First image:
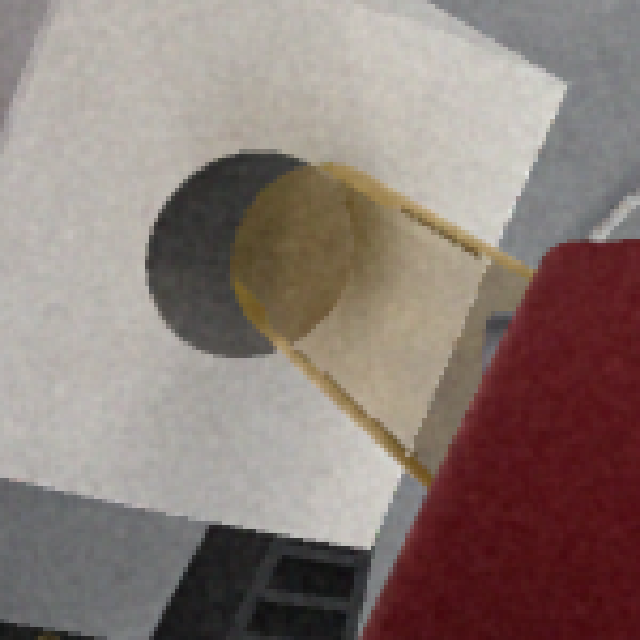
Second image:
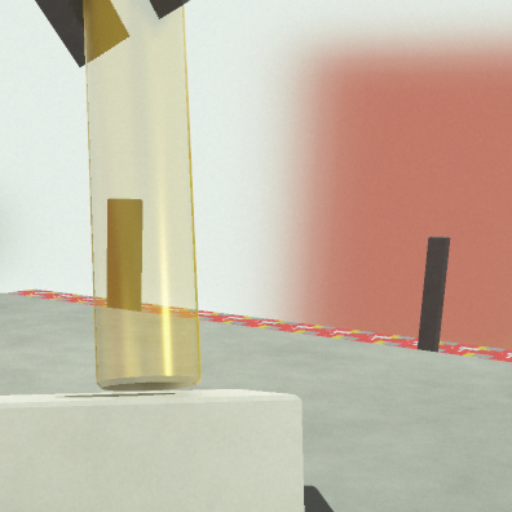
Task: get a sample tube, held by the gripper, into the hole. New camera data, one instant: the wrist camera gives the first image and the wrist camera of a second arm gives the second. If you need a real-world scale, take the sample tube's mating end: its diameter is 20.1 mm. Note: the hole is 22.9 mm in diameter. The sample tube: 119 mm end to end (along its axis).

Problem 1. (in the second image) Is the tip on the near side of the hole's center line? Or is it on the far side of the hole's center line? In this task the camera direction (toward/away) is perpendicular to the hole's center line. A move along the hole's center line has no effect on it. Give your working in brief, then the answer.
The second image: tip at (149, 386), hole at (115, 395)
The first image: tip at (318, 255), hole at (251, 257)
Let g be the gap along the axis, d the offset away from the second image's camera, and s the offset to the right in the second image
s ≈ 6.4 mm
In the second image it looks 1.4 mm out along the axis: 1.0 g + 0.02 d = 1.4
In the first image it looks 5.7 mm across the axis (right is positive): 0.85 d + 0.52 s = 5.7
Solving: g = 1.3 mm, d = 2.8 mm
=> Far side
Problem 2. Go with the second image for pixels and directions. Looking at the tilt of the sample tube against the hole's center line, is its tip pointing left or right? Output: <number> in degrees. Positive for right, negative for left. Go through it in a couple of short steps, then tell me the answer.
Tip at (149, 386)
50 mm back along its center line: (138, 132)
If it were straight, that would be at (141, 122)
The difference has a component of 2.7 px left
At about 5.19 px/mm, that's 2.7 / 5.19 = 0.5 mm
Its rear end leans asin(0.5 / 50) = 1° that way, so its tip points right
=> +1
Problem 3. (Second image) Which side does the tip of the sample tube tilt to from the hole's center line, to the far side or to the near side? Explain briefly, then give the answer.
Tip at (149, 386)
50 mm back along its center line: (138, 132)
If it were straight, that would be at (141, 122)
The difference has a component of 8.2 px to the far side
At about 1.58 px/mm, that's 8.2 / 1.58 = 5.2 mm
Its rear end leans asin(5.2 / 50) = 6° that way, so its tip points to the near side
=> Near side
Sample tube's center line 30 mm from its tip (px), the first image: (443, 349)
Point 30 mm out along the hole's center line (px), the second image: (111, 234)
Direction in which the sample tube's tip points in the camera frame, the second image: [0.04, 1.00, -0.09]
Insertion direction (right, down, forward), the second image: [0.03, 1.00, 0.02]
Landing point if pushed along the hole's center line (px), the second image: (149, 393)
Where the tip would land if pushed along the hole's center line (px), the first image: (314, 250)
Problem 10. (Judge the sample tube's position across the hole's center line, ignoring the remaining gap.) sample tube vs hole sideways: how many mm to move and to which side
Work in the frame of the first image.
6.8 mm, left
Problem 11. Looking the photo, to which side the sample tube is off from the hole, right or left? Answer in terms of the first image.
Right
